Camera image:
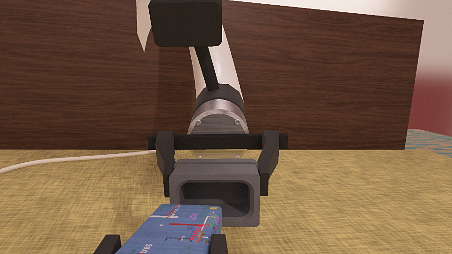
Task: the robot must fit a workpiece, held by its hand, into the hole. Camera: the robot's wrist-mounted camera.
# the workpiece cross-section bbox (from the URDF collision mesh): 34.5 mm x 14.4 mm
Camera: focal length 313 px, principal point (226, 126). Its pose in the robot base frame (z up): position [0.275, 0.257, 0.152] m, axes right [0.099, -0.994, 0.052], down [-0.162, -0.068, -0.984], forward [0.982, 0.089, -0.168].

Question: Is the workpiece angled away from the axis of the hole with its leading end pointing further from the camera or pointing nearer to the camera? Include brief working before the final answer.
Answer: Leading end at (190, 217)
30 mm back along its center line: (175, 243)
If it were straight, that would be at (182, 246)
The difference has a component of 1.7 px nearer to the camera
At about 2.12 px/mm, that's 1.7 / 2.12 = 0.8 mm
Its back end leans asin(0.8 / 30) = 2° that way, so its leading end points further from the camera
Answer: further
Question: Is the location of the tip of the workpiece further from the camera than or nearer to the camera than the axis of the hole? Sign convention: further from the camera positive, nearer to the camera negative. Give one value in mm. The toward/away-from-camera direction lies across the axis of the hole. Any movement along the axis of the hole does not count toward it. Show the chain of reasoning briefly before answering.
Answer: Leading end at (190, 217), hole at (214, 201)
Gap along the axis ≈ 13.1 mm
Pushed straight in, it lands at (193, 207)
Its miss has a component of 10.8 px further from the camera
Scale that way ≈ 1.66 px/mm
Offset = 10.8 / 1.66 = 6.5 mm
Answer: +6.5
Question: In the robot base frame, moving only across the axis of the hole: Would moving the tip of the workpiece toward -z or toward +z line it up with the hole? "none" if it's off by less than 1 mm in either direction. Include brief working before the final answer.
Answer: Move to the right ≈ 11.5 mm, along [0.09, -0.99, -0.14]
Move further from the camera ≈ -6.6 mm, along [-0.04, 0.14, -0.99]
z: 11.5 × -0.14 + -6.6 × -0.99 = 4.9 mm
Answer: +z
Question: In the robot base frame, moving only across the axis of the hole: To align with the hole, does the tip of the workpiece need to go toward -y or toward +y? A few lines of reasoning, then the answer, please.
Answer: Move to the right ≈ 11.5 mm, along [0.09, -0.99, -0.14]
Move further from the camera ≈ -6.6 mm, along [-0.04, 0.14, -0.99]
y: 11.5 × -0.99 + -6.6 × 0.14 = -12.3 mm
Answer: -y
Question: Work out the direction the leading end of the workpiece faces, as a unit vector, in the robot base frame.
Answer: [1.00, -0.01, -0.07]
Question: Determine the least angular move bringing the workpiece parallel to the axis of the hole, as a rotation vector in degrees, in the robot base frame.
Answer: [0, -2, 6]
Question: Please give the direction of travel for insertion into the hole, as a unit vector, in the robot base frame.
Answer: [1.00, 0.09, -0.03]
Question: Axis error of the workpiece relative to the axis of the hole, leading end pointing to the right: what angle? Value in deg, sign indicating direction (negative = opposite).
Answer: +6
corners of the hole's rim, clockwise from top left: (178, 183), (250, 183), (250, 218), (179, 218)
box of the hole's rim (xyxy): [178, 183, 250, 218]
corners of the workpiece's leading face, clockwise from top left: (159, 204), (221, 206), (221, 231), (160, 228)
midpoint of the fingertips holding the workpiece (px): (166, 249)
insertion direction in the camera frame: [0.01, -0.14, 0.99]
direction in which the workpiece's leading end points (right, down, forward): [0.11, -0.09, 0.99]
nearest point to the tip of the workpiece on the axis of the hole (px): (213, 210)
